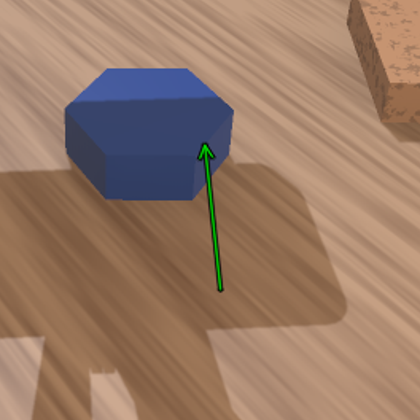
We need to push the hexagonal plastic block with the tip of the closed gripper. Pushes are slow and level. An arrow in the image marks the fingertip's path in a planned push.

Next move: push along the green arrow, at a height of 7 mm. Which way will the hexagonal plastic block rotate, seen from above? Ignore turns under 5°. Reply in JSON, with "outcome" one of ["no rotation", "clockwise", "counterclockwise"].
{"outcome": "counterclockwise"}
